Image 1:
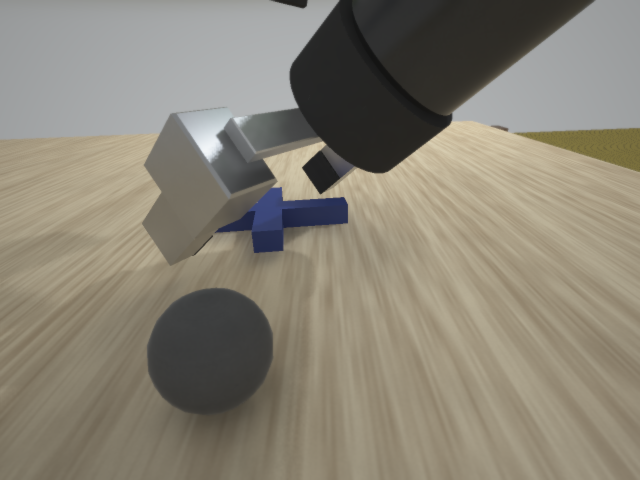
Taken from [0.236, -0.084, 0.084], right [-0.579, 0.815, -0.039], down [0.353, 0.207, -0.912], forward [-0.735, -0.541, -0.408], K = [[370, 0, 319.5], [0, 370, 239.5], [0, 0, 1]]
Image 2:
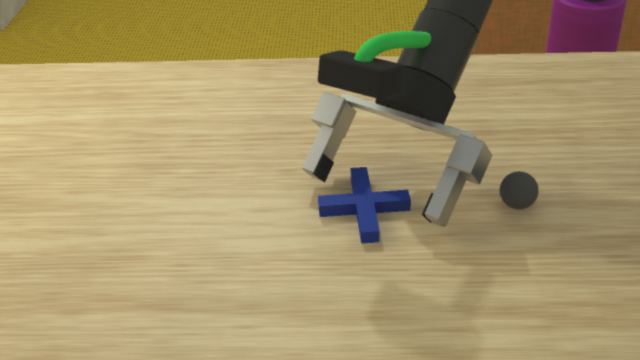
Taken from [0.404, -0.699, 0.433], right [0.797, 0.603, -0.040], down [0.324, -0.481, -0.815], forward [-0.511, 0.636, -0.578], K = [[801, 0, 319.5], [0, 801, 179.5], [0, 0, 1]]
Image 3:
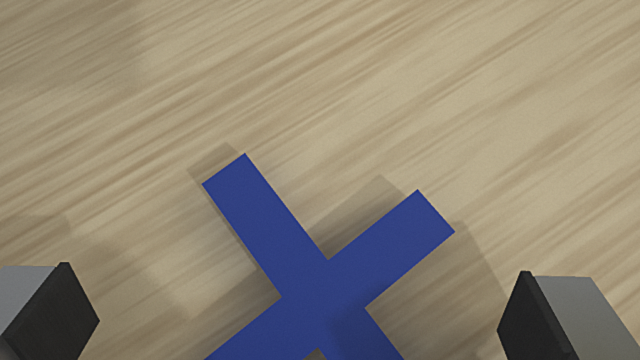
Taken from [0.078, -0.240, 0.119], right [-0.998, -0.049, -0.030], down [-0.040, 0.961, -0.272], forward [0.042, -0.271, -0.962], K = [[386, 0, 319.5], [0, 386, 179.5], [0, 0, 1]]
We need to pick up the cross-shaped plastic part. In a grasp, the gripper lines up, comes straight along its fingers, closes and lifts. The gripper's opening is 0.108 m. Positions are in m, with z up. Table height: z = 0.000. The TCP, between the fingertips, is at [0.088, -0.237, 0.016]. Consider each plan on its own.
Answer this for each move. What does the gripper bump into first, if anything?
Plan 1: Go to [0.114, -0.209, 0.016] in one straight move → The cross-shaped plastic part
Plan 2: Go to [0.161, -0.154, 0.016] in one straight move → The cross-shaped plastic part
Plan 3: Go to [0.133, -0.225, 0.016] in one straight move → The cross-shaped plastic part
